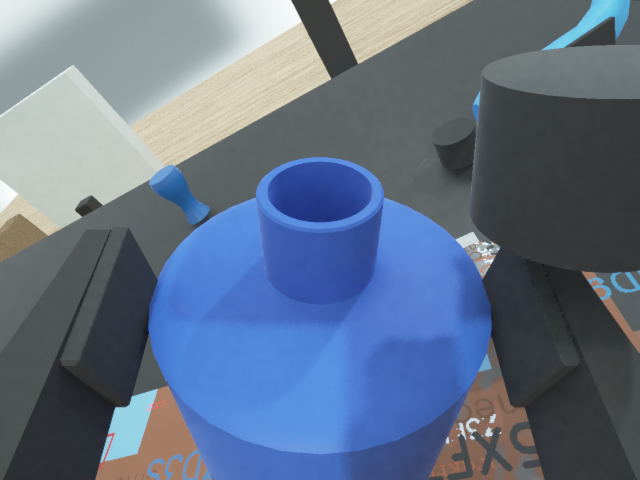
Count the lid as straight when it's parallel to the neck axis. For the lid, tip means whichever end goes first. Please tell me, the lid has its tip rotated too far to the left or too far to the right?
Too far to the right.
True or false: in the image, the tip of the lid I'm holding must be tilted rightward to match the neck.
False
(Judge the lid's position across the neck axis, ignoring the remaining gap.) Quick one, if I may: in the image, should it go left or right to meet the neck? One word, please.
left
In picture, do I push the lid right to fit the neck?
No
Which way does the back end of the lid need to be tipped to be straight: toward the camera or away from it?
The back end needs to be tipped toward the camera.
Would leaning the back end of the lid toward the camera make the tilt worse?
No
